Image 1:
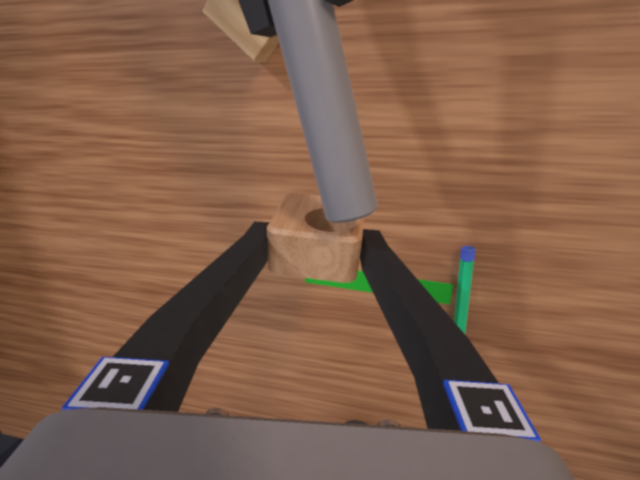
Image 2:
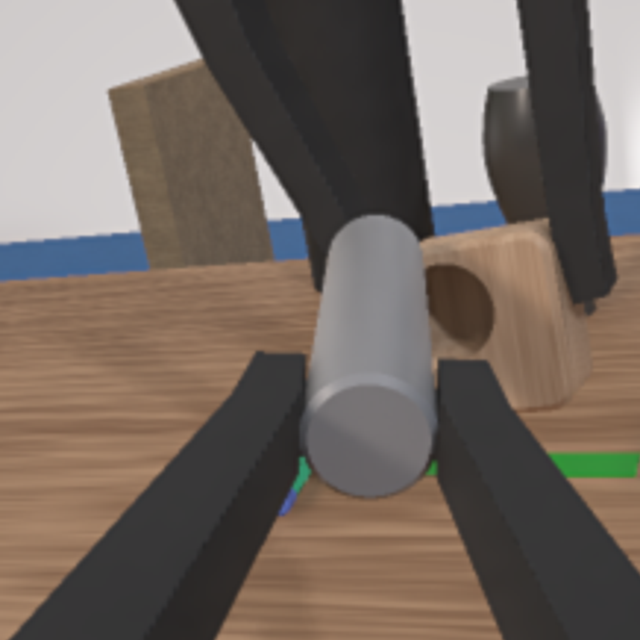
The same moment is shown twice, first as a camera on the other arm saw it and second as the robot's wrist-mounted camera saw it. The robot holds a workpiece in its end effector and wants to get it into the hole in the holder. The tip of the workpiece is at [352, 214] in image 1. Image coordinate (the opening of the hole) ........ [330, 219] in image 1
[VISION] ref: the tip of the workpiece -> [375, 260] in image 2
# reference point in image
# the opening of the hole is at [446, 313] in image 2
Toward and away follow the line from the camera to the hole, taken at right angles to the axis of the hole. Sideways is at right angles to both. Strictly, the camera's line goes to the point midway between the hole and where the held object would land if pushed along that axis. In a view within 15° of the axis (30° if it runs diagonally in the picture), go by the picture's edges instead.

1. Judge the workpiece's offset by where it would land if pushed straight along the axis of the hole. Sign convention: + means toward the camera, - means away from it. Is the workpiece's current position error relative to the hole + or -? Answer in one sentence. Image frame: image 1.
The error is +.
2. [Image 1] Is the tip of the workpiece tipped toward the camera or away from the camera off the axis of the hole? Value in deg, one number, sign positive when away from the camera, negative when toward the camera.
-13
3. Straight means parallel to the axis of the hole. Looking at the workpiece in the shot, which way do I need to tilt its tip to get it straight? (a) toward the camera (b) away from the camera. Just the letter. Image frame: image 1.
b
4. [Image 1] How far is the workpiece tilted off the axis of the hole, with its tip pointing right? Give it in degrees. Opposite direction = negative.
19
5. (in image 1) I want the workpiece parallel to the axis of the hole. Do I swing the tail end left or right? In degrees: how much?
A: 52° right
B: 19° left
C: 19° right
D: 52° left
C
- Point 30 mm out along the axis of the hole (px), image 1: [334, 161]
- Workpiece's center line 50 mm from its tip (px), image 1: [323, 97]
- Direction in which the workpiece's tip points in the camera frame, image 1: [0.25, 0.93, 0.27]
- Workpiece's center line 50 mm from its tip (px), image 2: [373, 332]
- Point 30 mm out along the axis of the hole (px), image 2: [404, 339]
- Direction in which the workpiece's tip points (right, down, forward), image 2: [0.00, -0.41, 0.91]
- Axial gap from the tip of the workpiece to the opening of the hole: 12.6 mm
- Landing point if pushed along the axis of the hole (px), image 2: [394, 252]
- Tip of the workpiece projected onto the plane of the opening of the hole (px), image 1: [349, 239]
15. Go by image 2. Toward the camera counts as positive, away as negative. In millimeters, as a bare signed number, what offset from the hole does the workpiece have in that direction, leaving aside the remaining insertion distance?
-5.2
